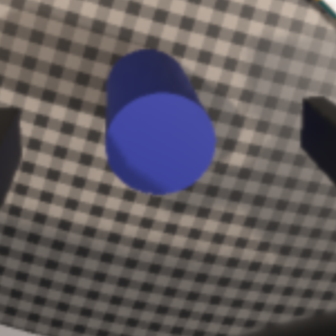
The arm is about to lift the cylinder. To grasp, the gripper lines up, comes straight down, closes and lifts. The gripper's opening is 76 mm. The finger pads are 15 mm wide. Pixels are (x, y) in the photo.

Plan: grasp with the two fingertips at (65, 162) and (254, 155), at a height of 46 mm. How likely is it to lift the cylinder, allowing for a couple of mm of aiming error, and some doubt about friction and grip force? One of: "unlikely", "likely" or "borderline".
borderline
